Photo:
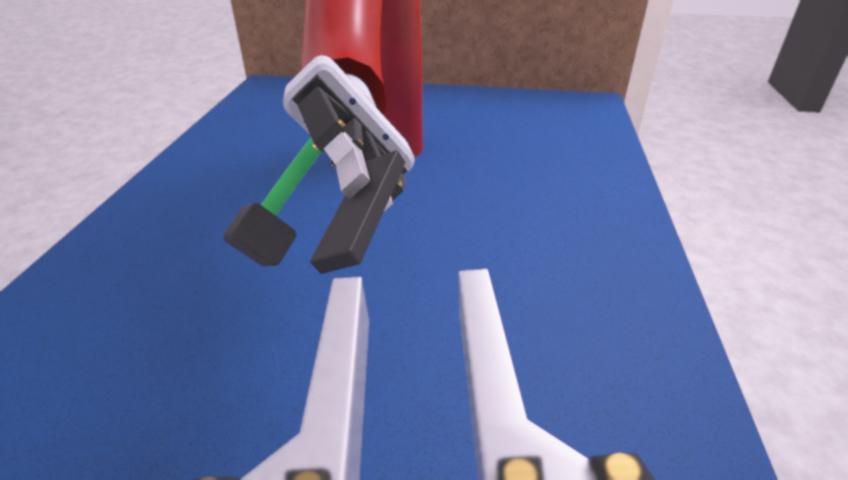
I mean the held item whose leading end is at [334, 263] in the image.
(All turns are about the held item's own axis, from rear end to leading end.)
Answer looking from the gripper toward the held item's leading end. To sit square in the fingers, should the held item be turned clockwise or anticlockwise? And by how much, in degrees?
Clockwise, 8.8 deg

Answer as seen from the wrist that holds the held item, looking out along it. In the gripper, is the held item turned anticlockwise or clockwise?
Anticlockwise

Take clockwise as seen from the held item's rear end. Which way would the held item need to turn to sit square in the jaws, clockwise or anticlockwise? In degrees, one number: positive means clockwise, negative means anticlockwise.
8.8
